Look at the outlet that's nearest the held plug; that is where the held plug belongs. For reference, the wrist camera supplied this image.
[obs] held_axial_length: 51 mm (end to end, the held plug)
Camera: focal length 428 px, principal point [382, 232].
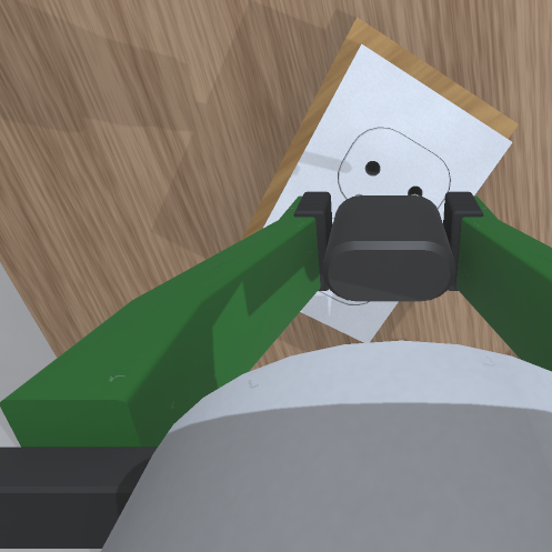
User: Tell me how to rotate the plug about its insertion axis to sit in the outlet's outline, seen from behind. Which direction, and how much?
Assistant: Clockwise, 31 degrees
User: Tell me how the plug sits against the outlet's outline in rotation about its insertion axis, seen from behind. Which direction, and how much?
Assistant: Counterclockwise, 31 degrees
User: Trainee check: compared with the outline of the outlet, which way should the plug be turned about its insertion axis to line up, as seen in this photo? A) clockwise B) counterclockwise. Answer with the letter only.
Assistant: A
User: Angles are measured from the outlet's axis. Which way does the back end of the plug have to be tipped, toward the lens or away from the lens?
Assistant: Toward the lens
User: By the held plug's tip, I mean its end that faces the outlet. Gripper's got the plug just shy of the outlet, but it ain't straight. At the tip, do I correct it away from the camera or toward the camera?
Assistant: Away
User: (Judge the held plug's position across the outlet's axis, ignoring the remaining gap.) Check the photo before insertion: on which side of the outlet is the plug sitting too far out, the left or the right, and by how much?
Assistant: The left, 3 mm
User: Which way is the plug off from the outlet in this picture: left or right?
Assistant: left
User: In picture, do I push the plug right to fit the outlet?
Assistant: Yes
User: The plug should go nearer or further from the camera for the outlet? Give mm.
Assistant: Nearer, 1 mm.
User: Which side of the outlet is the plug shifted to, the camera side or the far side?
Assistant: The far side, 1 mm.
